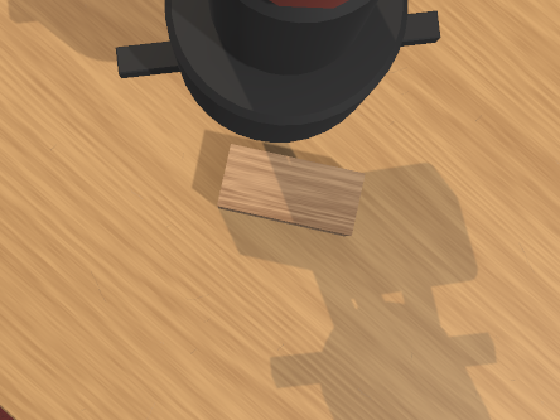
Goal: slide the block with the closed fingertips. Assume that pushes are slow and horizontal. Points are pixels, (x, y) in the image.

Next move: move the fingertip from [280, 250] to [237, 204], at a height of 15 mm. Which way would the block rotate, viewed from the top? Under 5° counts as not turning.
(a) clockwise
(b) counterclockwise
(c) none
a
